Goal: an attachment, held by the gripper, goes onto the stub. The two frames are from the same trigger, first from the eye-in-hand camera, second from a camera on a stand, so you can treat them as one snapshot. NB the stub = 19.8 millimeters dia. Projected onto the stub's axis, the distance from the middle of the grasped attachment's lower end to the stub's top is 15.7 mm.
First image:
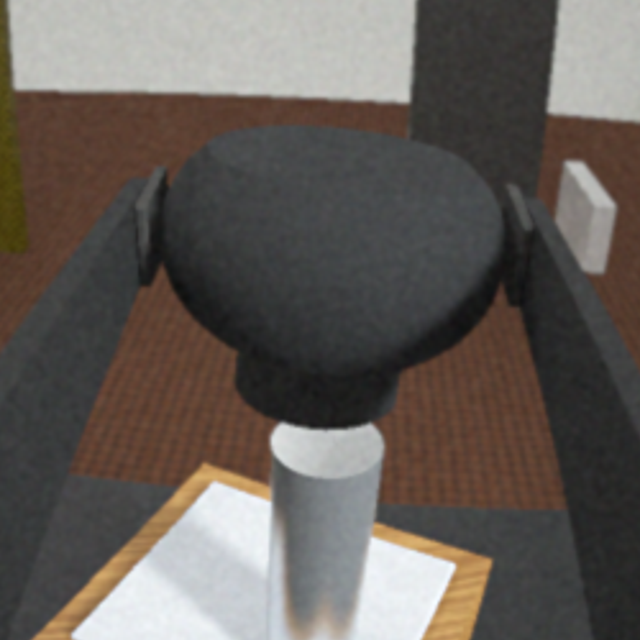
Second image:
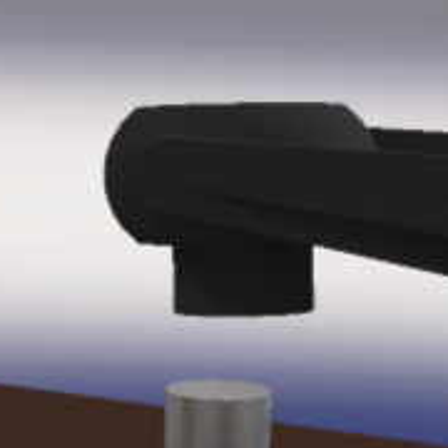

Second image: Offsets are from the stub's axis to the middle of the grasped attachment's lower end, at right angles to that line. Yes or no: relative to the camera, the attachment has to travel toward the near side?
No
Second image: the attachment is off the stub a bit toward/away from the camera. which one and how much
toward, 5 mm
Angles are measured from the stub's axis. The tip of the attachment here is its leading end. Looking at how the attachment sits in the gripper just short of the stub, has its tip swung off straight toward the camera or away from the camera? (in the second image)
Its tip has swung 5° toward the camera.
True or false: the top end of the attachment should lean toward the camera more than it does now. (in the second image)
True
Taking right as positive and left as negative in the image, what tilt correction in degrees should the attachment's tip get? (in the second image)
-3°
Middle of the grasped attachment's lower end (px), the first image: (316, 387)
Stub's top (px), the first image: (327, 442)
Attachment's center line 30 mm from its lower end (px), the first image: (336, 207)
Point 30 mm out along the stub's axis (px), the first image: (338, 291)
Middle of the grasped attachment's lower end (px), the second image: (243, 312)
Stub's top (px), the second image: (218, 389)
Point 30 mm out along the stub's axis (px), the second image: (223, 231)
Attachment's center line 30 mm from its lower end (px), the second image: (241, 149)
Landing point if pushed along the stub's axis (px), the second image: (241, 395)
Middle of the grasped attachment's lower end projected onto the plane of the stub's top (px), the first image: (311, 462)
